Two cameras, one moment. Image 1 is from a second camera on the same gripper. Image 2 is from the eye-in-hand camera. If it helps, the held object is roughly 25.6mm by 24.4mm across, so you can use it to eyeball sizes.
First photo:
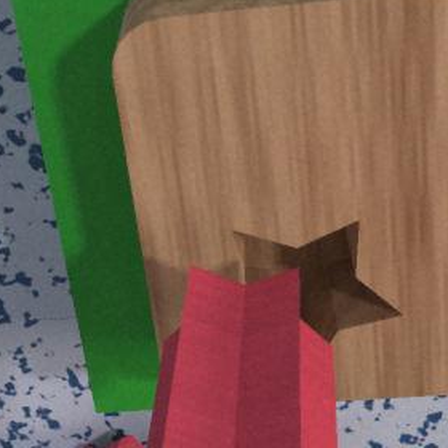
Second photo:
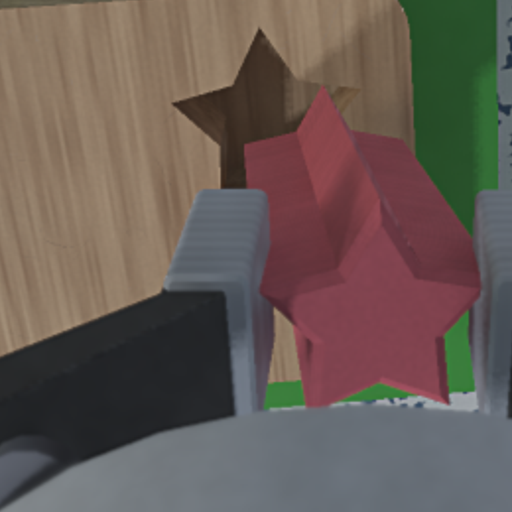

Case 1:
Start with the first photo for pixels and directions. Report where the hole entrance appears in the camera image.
(301, 295)
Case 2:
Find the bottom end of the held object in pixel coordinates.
(247, 317)
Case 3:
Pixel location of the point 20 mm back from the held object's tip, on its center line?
(240, 421)
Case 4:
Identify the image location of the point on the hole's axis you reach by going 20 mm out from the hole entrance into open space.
(312, 383)
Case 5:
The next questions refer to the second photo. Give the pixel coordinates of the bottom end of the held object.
(323, 165)
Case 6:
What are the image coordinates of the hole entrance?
(269, 126)
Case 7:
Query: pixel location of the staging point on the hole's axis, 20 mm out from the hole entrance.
(266, 163)
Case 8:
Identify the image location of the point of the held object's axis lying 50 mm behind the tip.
(363, 275)
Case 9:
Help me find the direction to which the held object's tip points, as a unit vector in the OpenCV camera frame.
[-0.14, -0.34, 0.93]
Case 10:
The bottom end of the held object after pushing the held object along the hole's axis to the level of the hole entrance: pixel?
(322, 146)
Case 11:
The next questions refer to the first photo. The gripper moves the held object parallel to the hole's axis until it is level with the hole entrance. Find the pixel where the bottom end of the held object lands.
(245, 277)
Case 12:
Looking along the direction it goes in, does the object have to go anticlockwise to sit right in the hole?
Yes
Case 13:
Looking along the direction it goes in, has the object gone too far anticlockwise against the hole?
No
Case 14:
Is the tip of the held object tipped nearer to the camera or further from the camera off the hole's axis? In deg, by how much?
Nearer, 3 degrees
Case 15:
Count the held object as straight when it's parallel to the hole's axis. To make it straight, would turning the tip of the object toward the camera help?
No
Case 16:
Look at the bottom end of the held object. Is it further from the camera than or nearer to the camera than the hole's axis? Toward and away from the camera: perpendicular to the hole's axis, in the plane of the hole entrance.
Nearer
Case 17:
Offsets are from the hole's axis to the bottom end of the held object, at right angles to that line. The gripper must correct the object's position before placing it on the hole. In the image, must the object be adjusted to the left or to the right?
To the right
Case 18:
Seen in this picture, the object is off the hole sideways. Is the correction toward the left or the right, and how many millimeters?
Toward the right, 8.7 mm
